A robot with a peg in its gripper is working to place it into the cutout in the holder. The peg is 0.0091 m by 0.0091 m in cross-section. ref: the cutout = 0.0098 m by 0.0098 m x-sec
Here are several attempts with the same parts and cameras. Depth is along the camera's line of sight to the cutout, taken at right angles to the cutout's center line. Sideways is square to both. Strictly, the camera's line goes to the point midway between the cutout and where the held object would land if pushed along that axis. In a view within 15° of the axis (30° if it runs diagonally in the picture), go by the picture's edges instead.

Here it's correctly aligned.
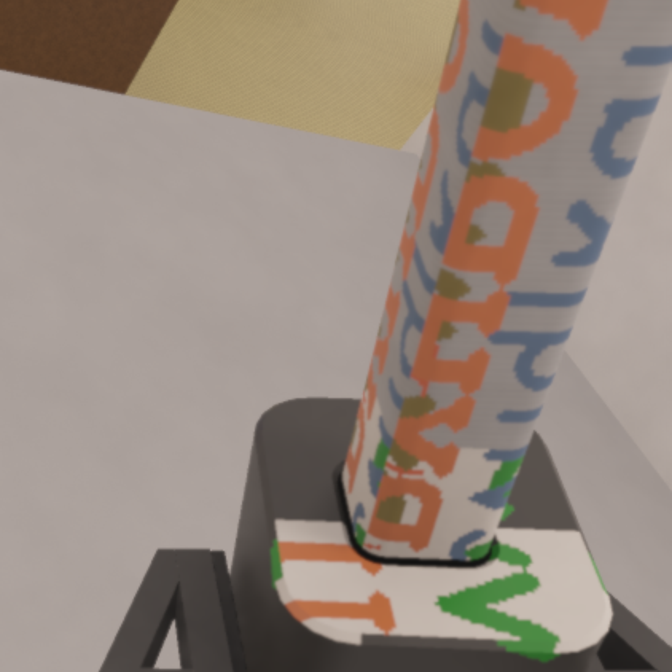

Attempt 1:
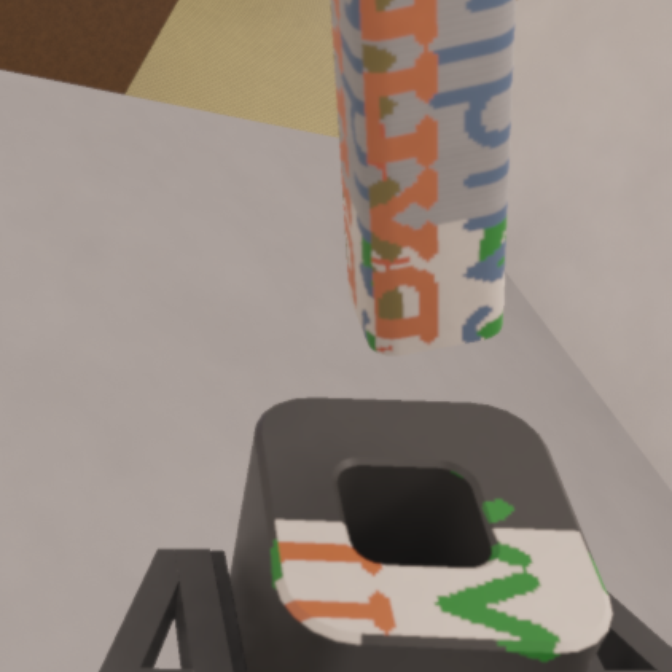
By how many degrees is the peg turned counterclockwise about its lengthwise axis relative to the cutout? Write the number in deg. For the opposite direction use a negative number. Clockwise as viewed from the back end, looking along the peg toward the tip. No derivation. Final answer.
+4
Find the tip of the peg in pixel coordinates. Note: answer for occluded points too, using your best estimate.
[423, 307]

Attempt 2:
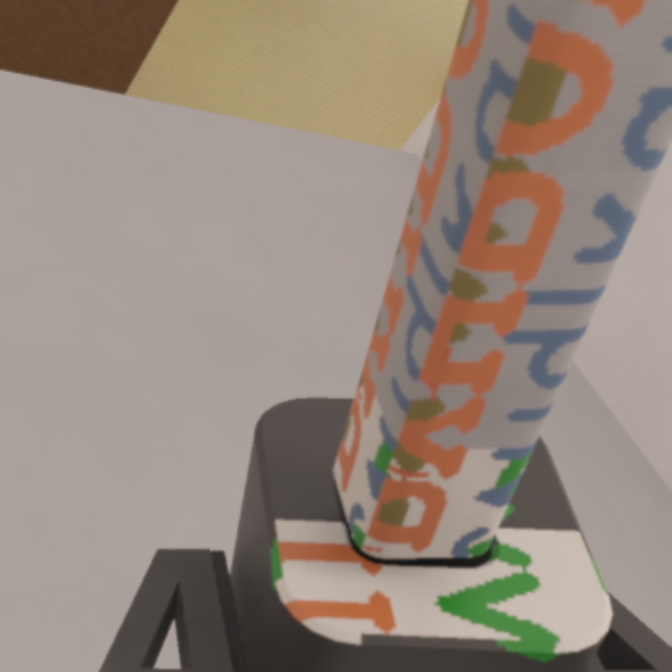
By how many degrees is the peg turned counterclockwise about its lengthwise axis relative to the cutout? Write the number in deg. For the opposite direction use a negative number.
+5
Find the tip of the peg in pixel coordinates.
[409, 504]

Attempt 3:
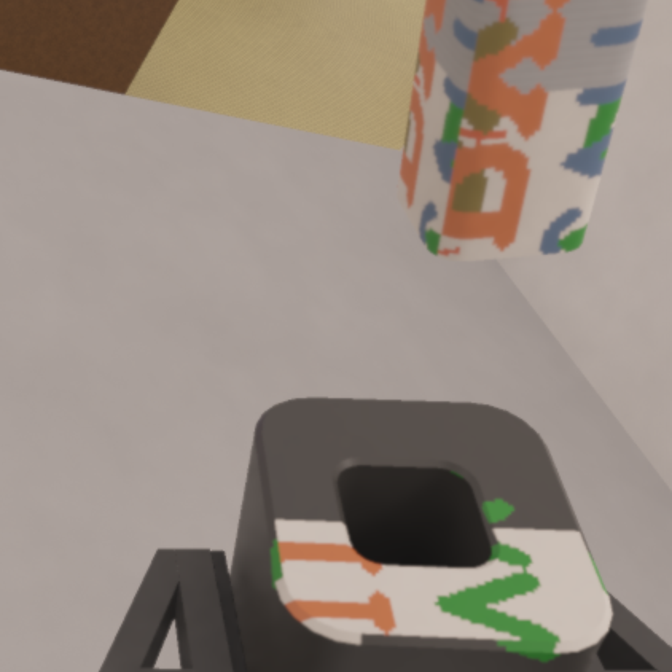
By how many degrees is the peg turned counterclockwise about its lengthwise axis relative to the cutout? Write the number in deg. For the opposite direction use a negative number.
+6
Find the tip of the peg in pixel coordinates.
[486, 215]

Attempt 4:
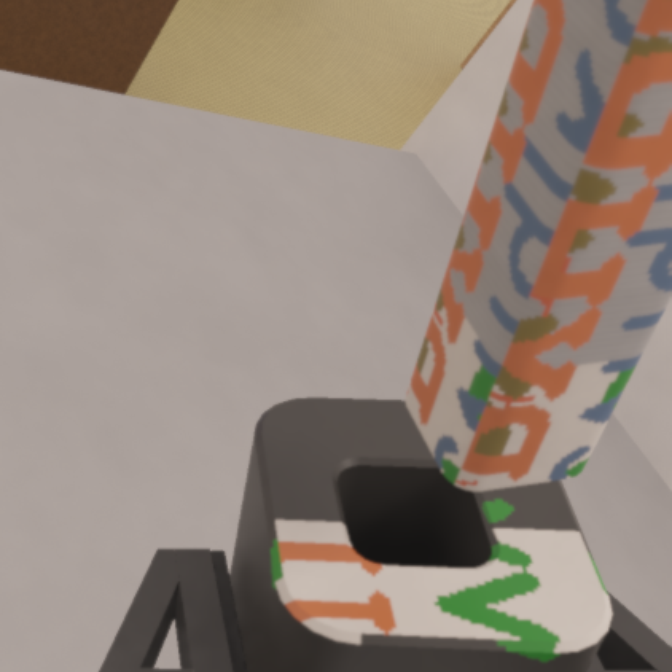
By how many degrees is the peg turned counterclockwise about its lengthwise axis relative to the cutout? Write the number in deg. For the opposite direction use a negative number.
+12
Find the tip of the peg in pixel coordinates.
[492, 429]

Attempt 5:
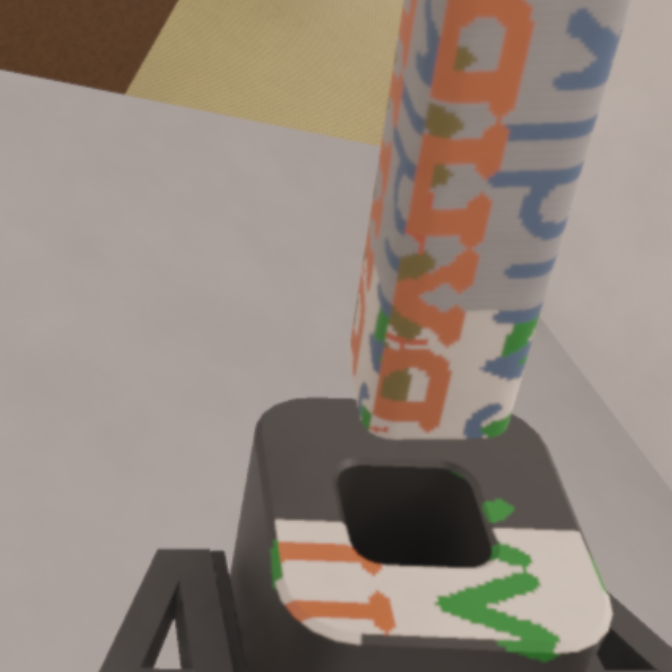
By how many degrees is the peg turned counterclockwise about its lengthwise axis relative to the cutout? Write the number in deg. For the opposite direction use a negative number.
0
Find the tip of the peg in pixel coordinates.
[425, 389]
